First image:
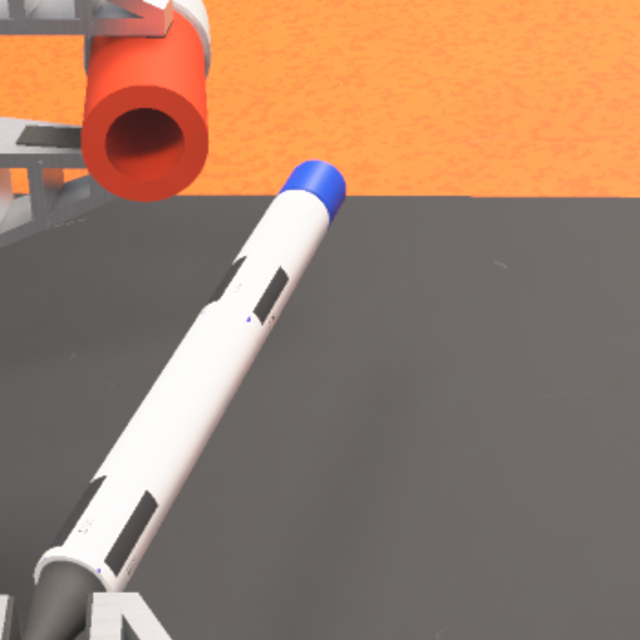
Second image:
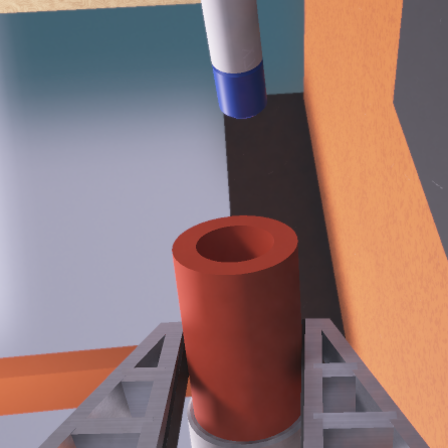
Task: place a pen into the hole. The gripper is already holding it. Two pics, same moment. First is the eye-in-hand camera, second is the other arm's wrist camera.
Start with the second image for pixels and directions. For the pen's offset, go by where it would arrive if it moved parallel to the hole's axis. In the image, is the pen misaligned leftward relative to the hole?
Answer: No
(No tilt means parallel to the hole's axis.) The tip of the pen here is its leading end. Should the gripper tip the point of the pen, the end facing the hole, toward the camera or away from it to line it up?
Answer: Toward the camera
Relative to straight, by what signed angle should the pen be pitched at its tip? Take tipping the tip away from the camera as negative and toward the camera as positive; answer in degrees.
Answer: +21°
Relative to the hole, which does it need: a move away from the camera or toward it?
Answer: toward
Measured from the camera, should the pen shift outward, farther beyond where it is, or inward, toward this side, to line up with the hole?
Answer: Inward
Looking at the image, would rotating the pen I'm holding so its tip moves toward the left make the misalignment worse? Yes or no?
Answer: No
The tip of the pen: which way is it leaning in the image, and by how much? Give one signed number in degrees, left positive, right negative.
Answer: -3°
